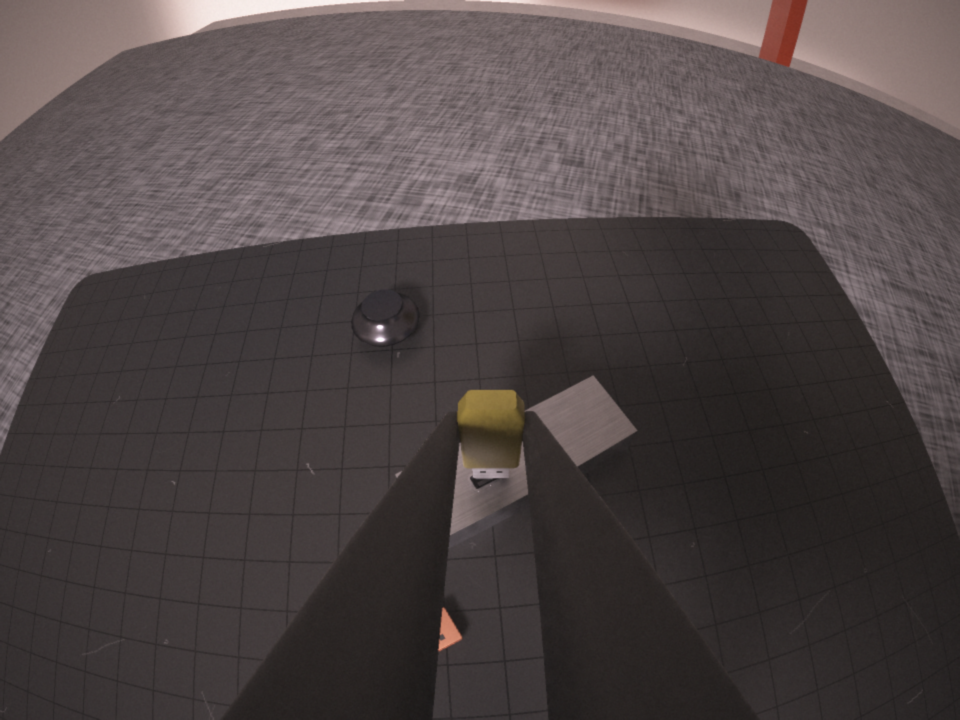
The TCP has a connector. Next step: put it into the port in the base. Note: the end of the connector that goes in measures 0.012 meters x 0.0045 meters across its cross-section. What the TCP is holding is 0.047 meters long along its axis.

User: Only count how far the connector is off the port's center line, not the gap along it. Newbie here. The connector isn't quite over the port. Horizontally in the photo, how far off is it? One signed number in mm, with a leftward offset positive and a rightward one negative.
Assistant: -1 mm
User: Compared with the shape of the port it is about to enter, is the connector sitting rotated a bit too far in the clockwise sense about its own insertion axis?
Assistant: Yes
